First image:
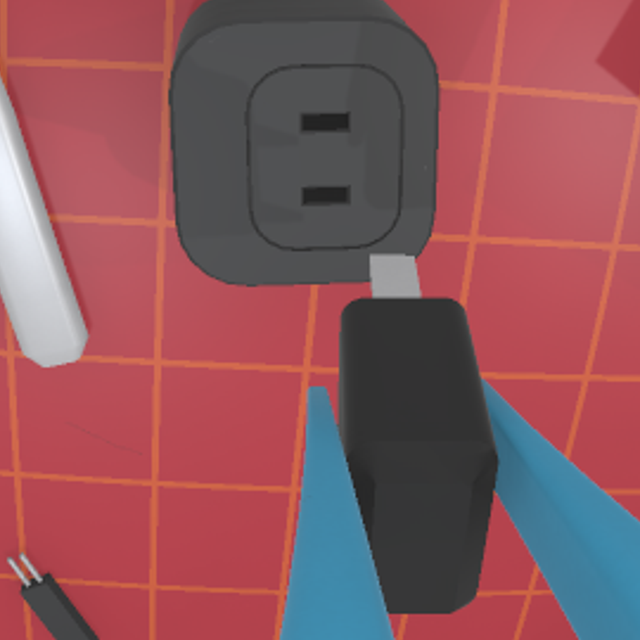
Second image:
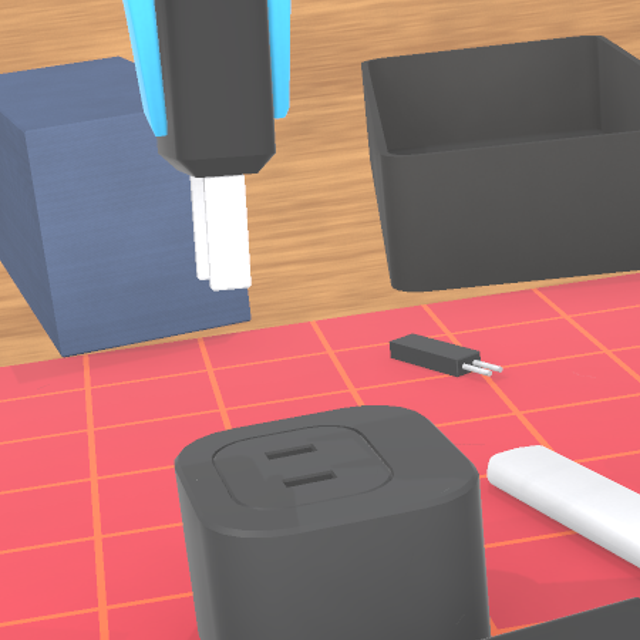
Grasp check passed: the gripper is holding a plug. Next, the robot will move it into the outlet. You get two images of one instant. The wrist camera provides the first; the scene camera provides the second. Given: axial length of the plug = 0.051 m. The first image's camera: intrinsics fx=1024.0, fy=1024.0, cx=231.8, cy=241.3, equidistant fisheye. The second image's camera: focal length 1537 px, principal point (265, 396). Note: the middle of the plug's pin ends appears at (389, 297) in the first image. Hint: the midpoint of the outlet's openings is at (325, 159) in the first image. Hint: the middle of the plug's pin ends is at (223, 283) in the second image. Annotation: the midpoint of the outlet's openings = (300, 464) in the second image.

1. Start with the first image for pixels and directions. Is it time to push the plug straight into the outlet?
Not yet. Tilt the plug's back end 6° right and 4° closer to the camera, pivoting on its tip. Move the plug 3.0 mm left and 13.2 mm closer to the camera. Then guide it straight in.
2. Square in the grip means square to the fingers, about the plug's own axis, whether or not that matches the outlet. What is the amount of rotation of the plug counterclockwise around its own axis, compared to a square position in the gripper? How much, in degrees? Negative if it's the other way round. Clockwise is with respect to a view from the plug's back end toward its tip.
0
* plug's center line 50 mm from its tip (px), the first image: (416, 545)
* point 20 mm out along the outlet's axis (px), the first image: (337, 201)
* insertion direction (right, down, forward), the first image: [0.00, -0.38, 0.93]
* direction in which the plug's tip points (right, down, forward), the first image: [0.07, -0.47, 0.88]
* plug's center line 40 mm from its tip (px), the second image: (206, 29)
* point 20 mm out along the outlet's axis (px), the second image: (286, 347)
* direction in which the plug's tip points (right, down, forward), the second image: [0.06, 0.97, 0.22]
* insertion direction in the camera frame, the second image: [0.11, 0.94, 0.33]
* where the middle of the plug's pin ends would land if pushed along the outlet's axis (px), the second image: (244, 448)
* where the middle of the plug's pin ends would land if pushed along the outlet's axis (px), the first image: (365, 224)
